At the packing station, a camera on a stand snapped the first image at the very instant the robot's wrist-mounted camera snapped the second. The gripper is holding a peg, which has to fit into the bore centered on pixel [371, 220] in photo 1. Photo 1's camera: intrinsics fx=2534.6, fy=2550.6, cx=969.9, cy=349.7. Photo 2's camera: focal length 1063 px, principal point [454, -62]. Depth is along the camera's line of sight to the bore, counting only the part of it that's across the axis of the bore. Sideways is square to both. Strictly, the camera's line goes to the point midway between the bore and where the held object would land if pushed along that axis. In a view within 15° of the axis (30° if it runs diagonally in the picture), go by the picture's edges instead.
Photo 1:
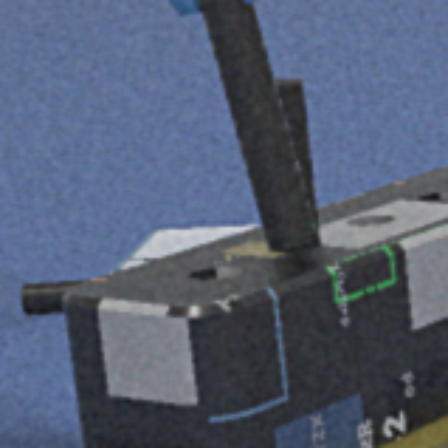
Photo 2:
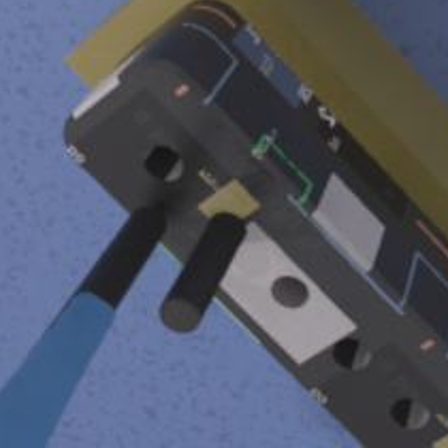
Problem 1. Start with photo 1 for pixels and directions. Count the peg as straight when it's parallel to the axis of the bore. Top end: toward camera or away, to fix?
toward
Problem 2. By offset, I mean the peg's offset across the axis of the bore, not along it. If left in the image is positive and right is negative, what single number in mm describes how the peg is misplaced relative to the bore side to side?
+11.1 mm
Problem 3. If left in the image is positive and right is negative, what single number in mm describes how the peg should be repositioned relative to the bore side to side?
-11.1 mm
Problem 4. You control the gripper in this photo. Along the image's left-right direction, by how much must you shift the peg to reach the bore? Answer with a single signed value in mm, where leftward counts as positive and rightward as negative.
-11.1 mm
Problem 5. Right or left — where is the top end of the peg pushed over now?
It is pushed over to the left.
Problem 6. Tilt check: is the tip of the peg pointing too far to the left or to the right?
right
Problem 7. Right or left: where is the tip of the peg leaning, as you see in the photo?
right
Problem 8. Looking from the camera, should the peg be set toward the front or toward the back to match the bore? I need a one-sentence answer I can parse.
It should be set toward the back.
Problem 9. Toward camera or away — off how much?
26.3 mm toward the camera.
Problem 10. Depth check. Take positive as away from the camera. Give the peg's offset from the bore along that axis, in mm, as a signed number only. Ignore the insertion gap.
-26.3
